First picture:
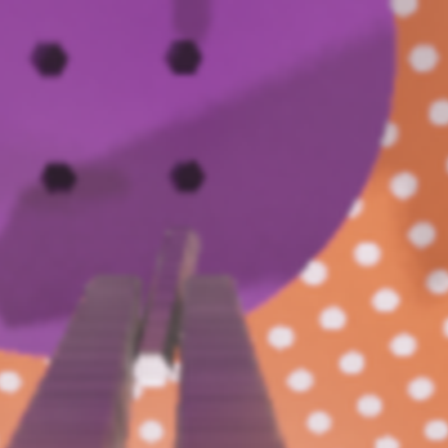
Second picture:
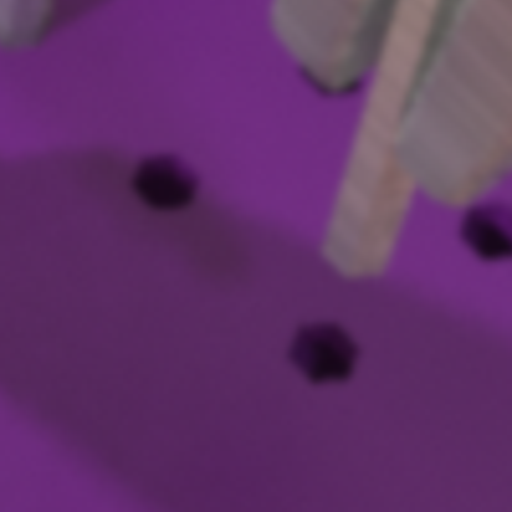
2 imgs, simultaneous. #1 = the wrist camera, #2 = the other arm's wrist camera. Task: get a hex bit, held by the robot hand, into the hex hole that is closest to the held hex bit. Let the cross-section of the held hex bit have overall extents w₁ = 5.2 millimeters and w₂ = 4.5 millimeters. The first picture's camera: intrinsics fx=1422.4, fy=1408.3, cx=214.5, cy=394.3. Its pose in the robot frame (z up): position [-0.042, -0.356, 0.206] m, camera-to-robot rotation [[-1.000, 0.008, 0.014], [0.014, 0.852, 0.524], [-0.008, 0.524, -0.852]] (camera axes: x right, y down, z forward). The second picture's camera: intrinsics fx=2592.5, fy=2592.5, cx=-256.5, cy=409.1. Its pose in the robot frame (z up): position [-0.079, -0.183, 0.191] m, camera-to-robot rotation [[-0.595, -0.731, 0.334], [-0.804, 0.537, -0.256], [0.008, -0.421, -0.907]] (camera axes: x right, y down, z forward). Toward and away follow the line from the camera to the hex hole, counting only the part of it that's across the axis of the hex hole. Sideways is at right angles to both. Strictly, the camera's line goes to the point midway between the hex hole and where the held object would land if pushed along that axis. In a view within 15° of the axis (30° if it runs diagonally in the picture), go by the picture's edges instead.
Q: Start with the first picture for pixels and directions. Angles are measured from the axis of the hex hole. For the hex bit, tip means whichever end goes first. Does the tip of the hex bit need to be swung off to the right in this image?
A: No.

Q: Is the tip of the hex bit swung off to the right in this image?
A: Yes.

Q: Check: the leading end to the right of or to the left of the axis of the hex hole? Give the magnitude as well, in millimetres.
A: 0.1 mm left

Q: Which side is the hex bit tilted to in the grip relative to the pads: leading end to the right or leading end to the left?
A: right

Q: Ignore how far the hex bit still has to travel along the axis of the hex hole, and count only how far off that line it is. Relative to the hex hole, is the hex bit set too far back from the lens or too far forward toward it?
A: Too far back from the lens, 1.7 mm.

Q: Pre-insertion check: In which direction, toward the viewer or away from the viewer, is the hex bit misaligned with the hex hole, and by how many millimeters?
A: Away from the viewer, 1.7 mm
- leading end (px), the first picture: (181, 239)
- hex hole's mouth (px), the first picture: (186, 176)
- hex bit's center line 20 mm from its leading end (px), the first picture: (165, 307)
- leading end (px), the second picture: (357, 250)
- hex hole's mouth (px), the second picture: (323, 352)
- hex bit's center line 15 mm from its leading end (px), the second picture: (396, 131)
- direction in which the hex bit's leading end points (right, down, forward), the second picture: [0.03, 0.47, 0.88]
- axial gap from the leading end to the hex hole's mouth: 18.3 mm
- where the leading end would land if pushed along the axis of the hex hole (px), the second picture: (305, 361)
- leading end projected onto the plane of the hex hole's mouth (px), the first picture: (185, 187)
